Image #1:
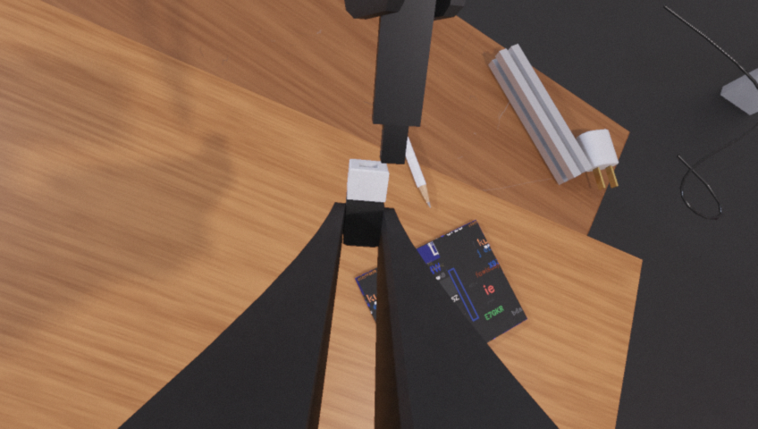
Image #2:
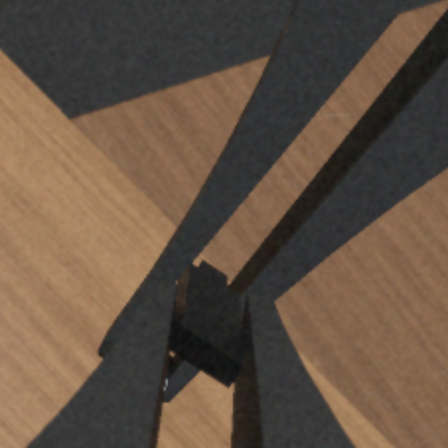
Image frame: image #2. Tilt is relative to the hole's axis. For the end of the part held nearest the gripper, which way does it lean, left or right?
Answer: right
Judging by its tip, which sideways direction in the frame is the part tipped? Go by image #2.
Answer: Left
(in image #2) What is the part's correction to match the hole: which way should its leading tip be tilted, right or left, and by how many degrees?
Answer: Right, 2 degrees
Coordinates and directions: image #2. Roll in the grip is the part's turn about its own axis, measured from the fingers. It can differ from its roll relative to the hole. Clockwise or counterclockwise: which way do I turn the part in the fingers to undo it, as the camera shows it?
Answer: counterclockwise
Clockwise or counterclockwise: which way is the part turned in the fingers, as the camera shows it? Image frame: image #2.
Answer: clockwise
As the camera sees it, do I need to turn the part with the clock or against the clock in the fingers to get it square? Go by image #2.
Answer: against
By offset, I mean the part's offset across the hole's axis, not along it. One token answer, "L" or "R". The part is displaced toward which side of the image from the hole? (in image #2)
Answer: R
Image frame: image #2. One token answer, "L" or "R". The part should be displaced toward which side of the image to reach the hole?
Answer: L
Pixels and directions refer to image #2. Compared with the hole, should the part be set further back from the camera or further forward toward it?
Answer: Further back
